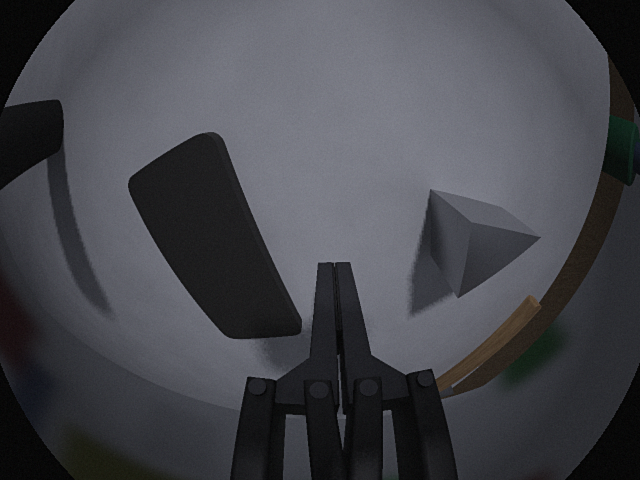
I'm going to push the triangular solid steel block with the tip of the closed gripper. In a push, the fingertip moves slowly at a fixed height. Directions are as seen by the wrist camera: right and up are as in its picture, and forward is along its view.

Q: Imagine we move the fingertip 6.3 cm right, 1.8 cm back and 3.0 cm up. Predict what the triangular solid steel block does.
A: It slides, and turns clockwise by about 35° (seen from above).
